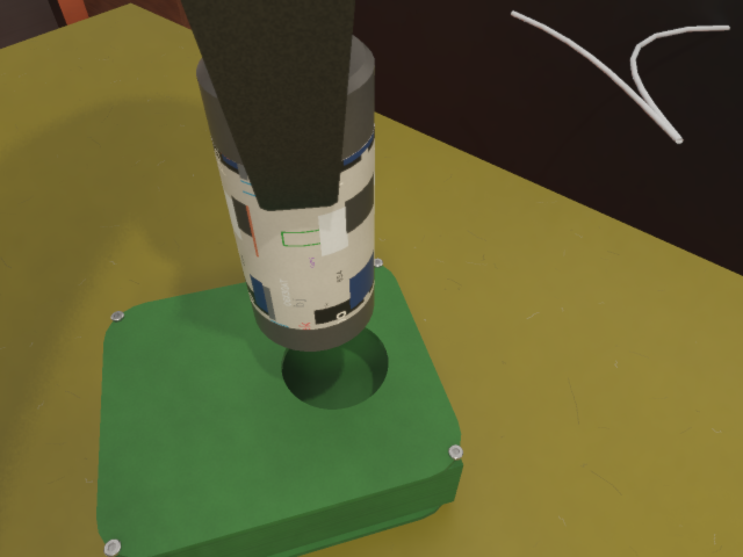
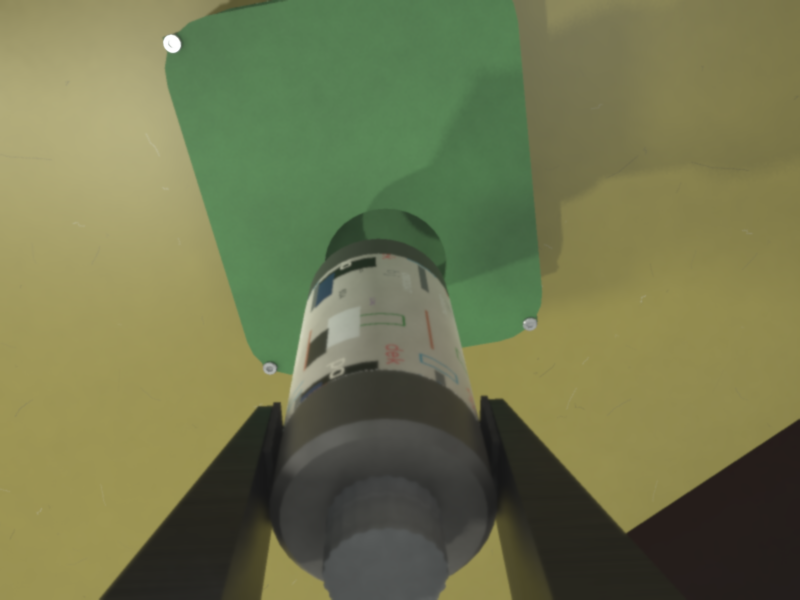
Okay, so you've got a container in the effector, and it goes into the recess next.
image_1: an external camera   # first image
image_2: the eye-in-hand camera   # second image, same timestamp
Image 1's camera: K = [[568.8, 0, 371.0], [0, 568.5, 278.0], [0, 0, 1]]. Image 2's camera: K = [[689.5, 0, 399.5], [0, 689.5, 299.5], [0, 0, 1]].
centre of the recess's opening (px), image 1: (335, 362)
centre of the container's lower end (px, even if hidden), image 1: (314, 306)
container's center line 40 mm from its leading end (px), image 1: (304, 215)
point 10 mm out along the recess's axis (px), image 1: (333, 346)
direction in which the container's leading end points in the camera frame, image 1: [0.00, 0.68, 0.73]
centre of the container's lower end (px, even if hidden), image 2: (378, 301)
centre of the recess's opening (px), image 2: (385, 267)
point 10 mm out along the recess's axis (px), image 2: (386, 279)
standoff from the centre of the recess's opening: 37 mm
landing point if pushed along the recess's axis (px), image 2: (377, 252)
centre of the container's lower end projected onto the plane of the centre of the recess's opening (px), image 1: (321, 369)

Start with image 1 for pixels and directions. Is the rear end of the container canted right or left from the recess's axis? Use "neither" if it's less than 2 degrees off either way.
neither

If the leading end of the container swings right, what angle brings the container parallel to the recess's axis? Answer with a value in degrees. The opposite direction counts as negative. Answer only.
0

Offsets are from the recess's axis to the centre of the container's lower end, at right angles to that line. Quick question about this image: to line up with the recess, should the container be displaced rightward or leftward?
It should be displaced rightward.

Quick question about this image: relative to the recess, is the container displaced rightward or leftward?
It's displaced leftward.

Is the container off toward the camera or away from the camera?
toward the camera

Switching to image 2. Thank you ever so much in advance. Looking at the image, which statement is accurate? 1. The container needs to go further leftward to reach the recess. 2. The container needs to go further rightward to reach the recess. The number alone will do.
2

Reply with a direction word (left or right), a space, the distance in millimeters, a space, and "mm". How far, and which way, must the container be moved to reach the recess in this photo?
right 3 mm

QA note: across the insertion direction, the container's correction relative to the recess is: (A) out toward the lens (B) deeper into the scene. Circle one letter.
B

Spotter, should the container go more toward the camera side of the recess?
No
